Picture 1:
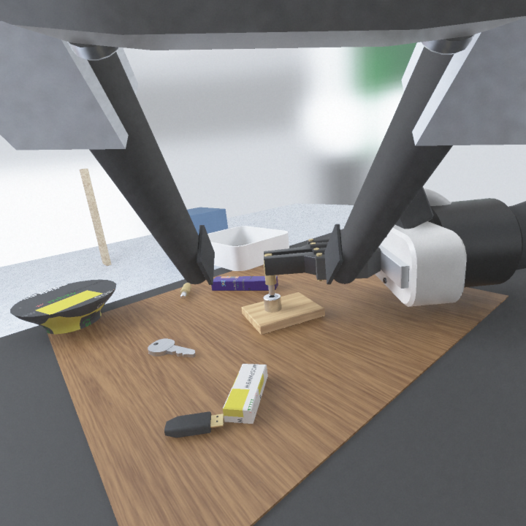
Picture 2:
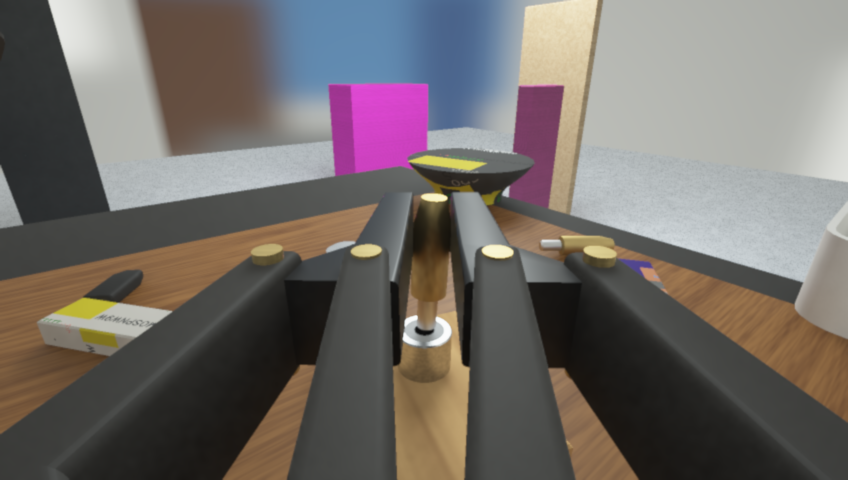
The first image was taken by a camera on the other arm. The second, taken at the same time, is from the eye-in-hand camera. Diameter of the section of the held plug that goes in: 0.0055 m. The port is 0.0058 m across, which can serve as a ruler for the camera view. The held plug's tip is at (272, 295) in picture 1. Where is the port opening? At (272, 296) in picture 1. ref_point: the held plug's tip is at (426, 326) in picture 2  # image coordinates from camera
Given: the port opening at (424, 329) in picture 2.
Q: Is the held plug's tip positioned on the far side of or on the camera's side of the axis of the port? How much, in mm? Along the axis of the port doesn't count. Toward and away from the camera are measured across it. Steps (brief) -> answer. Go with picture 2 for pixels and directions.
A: Picture 2: lower end at (426, 326), port at (424, 329)
Picture 1: lower end at (272, 295), port at (272, 296)
Let g be the gap along the axis, d the offset away from picture 2's camera, and s the offset to the right in picture 2
s ≈ 0.5 mm
In picture 2 it looks 0.8 mm out along the axis: 0.82 g + 0.57 d = 0.8
In picture 1 it looks 0.3 mm across the axis (right is positive): -1.0 d + 0.01 s = 0.3
Solving: g = 1.2 mm, d = -0.3 mm
Final answer: camera's side, 0.3 mm

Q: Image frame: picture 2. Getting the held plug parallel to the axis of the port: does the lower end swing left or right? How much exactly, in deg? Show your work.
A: Lower end at (426, 326)
30 mm back along its center line: (432, 226)
If it were straight, that would be at (427, 226)
The difference has a component of 4.9 px right
At about 3.96 px/mm, that's 4.9 / 3.96 = 1.2 mm
Its top leans asin(1.2 / 30) = 2° that way, so its lower end points left
Final answer: right, 2 deg

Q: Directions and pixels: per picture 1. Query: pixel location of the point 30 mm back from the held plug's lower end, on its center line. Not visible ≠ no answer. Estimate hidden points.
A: (269, 262)

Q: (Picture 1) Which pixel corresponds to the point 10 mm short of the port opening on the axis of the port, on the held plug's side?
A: (271, 286)

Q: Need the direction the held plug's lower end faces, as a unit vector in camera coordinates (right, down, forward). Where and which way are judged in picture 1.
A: [0.10, 0.96, 0.25]

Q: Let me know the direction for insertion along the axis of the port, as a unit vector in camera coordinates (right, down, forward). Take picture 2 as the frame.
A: [-0.01, 0.93, 0.38]

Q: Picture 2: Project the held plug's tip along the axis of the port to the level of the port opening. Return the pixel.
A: (426, 330)

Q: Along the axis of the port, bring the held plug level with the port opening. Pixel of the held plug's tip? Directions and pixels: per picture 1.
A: (272, 296)
